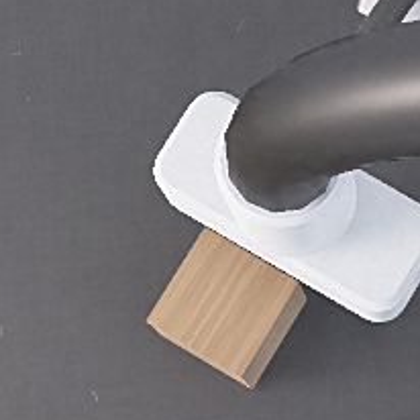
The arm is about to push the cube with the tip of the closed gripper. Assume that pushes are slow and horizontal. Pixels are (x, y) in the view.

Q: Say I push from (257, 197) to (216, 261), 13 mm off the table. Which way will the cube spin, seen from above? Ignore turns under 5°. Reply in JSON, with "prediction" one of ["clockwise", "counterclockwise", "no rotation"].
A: {"prediction": "counterclockwise"}
